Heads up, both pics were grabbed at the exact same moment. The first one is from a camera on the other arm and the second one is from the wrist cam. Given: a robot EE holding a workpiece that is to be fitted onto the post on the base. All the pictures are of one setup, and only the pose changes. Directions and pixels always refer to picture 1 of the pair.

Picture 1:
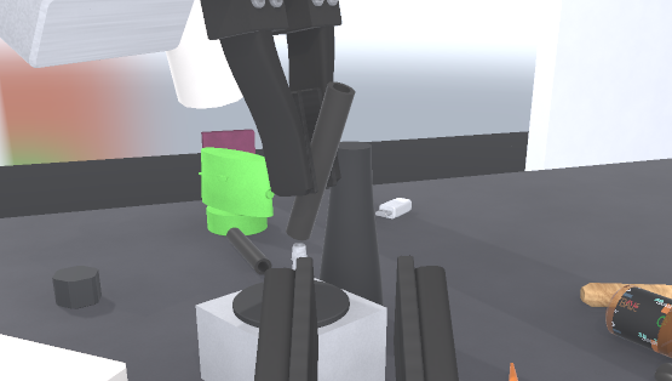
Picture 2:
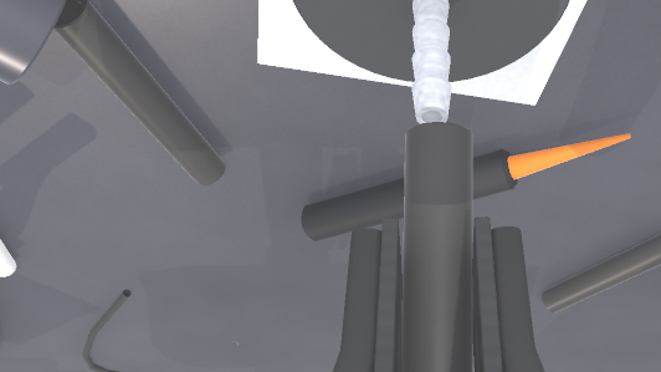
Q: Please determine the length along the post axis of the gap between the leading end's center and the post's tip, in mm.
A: 3.6 mm

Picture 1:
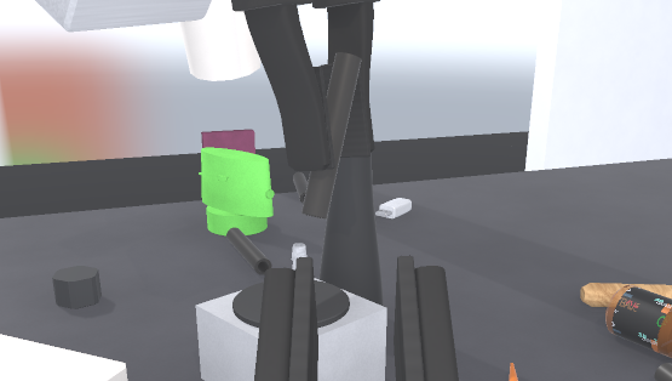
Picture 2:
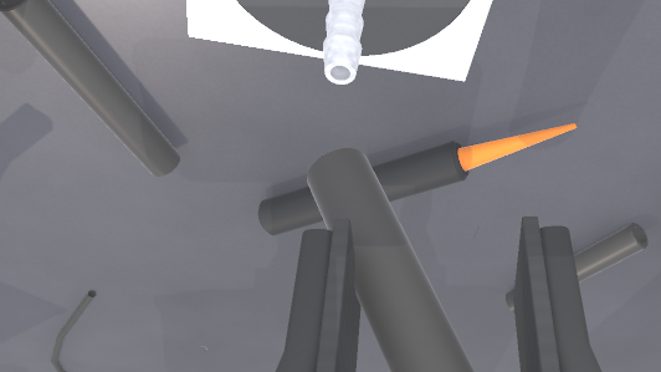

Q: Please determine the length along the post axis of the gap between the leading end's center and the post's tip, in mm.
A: 11.5 mm
